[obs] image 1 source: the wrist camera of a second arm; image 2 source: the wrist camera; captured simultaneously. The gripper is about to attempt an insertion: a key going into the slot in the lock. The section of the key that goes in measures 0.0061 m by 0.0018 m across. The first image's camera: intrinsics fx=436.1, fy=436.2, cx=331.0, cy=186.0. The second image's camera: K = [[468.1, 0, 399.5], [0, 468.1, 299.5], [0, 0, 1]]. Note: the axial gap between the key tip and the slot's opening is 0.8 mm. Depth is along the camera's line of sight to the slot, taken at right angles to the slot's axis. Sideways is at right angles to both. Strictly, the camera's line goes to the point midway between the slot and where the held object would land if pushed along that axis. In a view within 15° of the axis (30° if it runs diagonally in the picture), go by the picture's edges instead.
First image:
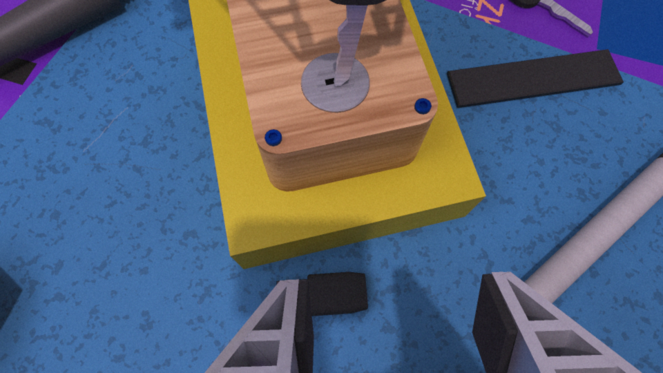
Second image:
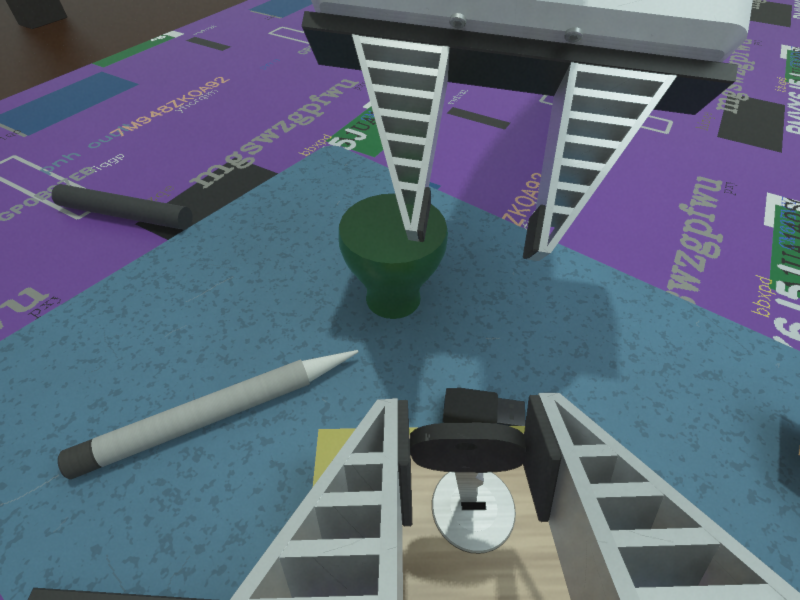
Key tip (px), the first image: (337, 83)
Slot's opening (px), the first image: (335, 80)
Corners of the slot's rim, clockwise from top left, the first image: (324, 79), (344, 75), (346, 81), (326, 85)
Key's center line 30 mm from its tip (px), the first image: (355, 2)
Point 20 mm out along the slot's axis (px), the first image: (336, 37)
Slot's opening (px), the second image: (473, 506)
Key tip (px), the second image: (472, 498)
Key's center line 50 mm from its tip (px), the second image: (465, 433)
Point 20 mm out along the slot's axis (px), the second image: (484, 477)
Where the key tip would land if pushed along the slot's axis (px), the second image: (472, 499)
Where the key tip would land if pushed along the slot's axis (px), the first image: (337, 85)
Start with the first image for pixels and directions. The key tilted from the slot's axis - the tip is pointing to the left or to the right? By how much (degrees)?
Left, 7.3 degrees
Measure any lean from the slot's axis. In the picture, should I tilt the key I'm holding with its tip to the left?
No
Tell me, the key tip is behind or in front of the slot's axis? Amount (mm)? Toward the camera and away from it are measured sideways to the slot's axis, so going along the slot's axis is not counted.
In front, 1.6 mm
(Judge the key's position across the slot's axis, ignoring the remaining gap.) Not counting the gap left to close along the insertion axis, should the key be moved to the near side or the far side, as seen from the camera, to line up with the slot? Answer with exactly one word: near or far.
far
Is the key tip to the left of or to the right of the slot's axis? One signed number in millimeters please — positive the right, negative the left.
+0.6
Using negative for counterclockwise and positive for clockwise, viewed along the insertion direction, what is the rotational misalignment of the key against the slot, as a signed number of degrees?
+4.8°
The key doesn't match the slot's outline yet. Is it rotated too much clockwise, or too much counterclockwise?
It's rotated too much clockwise.
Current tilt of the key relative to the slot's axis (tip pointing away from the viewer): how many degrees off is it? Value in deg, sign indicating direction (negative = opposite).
-8.4
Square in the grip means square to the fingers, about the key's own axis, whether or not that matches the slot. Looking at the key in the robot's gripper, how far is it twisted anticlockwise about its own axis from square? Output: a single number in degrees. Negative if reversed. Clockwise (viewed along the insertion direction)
-4.4
